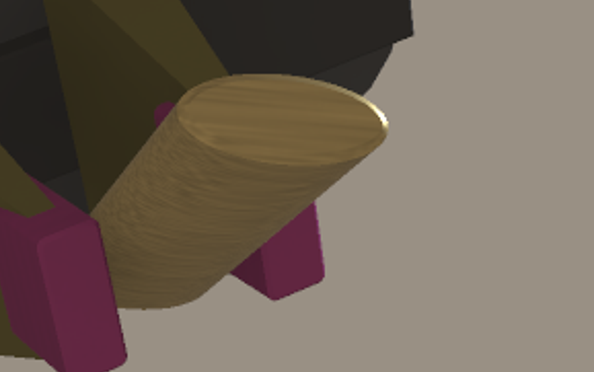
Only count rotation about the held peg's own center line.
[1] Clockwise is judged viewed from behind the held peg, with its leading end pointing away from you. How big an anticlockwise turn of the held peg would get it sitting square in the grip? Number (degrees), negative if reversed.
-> -26.1

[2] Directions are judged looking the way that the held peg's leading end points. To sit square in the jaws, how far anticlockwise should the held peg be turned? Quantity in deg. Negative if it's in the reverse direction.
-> -26.1
